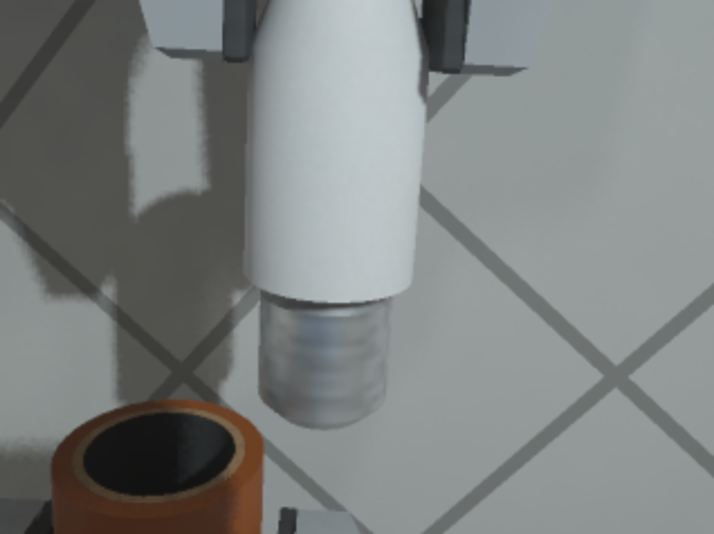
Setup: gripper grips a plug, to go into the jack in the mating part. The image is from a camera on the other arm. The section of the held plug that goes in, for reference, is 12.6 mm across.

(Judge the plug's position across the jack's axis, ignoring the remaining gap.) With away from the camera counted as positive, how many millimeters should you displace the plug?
-5 mm
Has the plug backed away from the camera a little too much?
Yes
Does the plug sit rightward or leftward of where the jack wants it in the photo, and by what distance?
Rightward, 15 mm
